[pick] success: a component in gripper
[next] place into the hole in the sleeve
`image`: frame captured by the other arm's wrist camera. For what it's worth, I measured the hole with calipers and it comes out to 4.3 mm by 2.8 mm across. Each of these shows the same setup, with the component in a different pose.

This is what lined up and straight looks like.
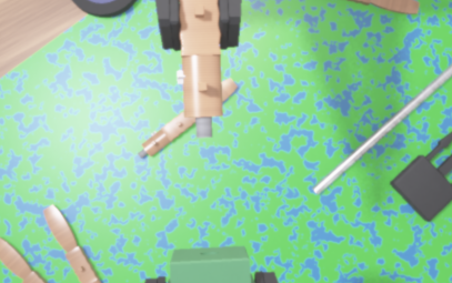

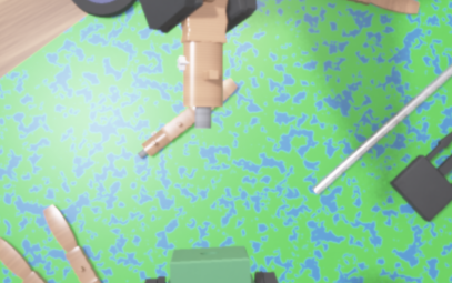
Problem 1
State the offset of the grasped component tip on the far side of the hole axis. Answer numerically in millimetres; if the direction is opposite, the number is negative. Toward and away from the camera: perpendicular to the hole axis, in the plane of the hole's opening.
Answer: -6.8

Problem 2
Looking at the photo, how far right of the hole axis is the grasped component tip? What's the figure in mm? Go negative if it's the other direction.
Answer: -0.3

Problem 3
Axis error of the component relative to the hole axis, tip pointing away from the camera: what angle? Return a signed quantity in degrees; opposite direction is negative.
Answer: 1

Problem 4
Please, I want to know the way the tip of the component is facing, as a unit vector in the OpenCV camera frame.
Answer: [-0.01, 1.00, 0.04]

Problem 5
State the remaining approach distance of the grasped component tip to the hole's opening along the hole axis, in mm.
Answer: 28.9 mm

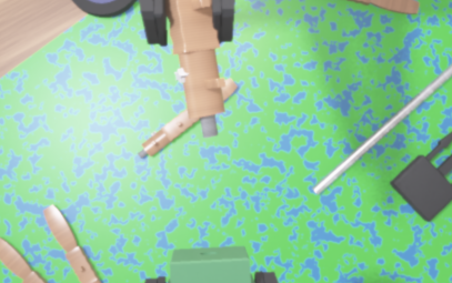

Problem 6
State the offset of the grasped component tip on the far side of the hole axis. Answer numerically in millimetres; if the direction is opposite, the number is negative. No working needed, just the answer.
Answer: -7.7

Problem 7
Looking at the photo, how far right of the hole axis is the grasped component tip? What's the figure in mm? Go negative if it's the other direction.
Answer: 1.4

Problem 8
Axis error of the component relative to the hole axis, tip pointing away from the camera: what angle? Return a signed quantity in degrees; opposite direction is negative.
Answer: 5

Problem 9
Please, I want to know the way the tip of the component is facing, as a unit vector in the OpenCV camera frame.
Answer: [0.16, 0.98, 0.11]

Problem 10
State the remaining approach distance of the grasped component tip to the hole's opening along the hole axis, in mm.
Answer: 27.0 mm

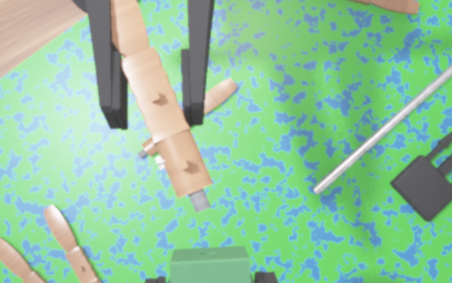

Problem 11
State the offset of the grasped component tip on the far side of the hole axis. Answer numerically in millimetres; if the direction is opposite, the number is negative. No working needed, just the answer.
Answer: 1.4

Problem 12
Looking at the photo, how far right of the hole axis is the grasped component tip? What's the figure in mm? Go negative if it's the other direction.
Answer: -0.9

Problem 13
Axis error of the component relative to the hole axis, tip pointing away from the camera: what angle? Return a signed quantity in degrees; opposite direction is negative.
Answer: -4

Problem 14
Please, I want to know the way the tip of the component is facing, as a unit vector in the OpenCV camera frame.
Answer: [0.39, 0.92, -0.02]

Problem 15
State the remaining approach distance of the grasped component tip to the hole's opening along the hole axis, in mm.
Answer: 9.9 mm
